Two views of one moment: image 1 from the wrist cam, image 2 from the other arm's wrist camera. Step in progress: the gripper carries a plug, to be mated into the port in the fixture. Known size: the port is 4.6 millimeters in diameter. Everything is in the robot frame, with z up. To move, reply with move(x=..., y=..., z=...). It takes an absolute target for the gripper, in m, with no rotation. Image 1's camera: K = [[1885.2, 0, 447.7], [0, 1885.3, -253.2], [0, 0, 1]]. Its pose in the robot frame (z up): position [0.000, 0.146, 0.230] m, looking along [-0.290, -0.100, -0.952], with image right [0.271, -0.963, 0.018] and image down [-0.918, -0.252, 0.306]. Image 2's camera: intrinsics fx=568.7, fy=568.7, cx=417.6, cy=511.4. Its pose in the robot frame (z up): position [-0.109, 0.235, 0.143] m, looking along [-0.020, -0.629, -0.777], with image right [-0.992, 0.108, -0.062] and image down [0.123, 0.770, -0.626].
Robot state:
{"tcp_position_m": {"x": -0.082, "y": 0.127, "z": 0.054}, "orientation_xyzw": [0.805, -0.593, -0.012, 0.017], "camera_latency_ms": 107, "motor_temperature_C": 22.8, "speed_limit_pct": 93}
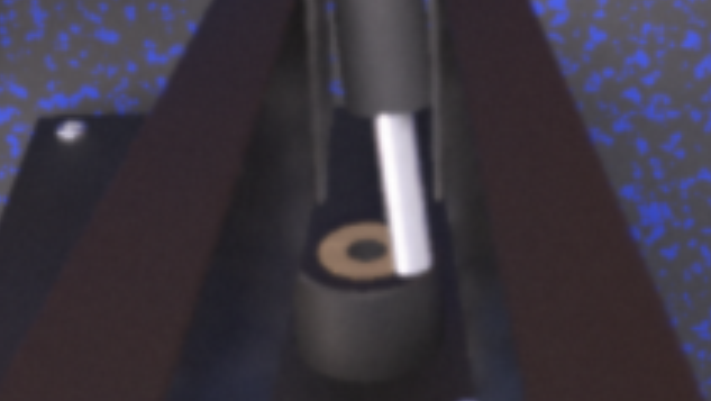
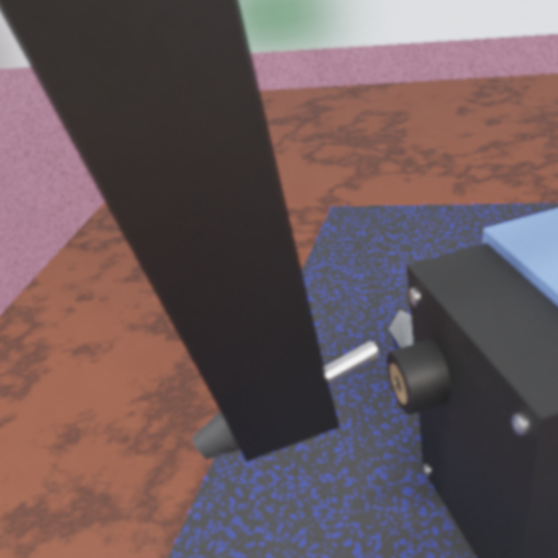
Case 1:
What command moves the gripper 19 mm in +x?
move(x=-0.063, y=0.127, z=0.054)
